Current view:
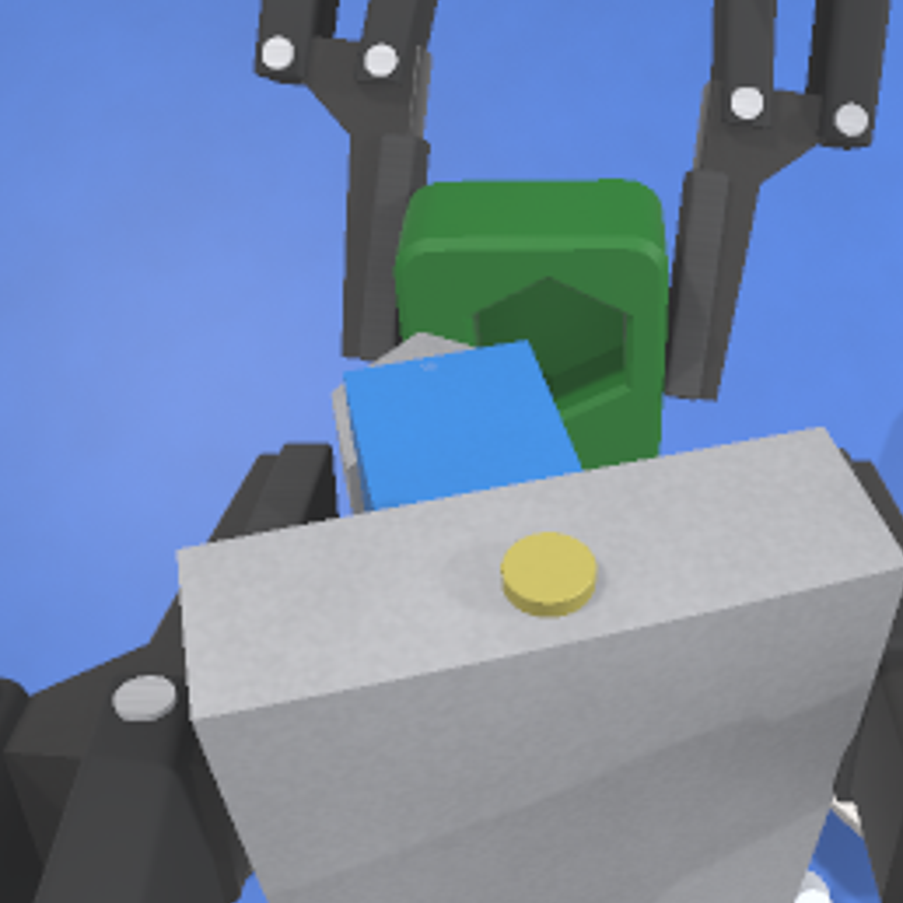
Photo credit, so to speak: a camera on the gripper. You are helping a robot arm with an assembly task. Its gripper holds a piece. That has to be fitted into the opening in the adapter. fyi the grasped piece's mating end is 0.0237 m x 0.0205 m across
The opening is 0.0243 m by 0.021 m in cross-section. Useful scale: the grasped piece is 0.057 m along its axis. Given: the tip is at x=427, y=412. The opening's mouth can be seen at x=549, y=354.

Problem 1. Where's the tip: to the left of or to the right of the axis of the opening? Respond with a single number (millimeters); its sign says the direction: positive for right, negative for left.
-15
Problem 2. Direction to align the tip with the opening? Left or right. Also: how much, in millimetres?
15 mm right
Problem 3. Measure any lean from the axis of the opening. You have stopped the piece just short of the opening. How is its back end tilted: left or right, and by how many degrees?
Right, 16°
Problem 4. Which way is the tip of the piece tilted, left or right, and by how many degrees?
Left, 16 degrees
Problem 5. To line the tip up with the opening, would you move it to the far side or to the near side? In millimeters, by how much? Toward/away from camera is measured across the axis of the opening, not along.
15 mm to the far side
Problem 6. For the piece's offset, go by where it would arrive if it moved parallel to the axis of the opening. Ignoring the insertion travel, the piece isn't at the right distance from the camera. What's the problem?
It's too close to the camera.
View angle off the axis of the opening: 38°
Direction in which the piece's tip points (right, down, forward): [-0.27, -0.68, 0.68]
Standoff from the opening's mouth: 32 mm
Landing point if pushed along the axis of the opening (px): x=449, y=254
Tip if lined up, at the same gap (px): x=545, y=518
